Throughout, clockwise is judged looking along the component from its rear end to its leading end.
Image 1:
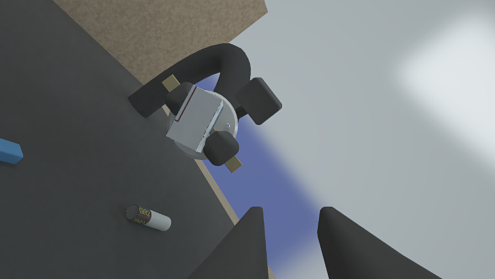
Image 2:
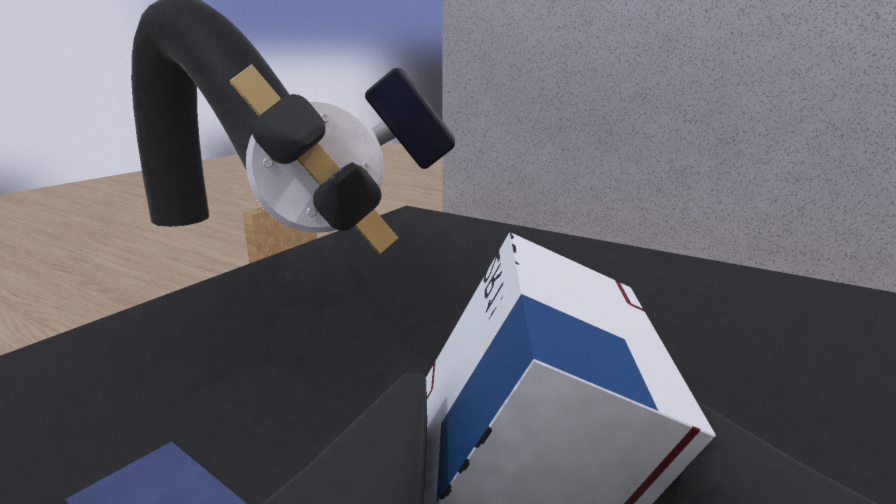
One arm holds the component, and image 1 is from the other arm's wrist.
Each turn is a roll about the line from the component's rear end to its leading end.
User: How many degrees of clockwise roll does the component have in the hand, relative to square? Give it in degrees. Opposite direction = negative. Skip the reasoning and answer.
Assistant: 25

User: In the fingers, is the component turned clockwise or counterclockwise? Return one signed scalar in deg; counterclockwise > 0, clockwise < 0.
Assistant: -25
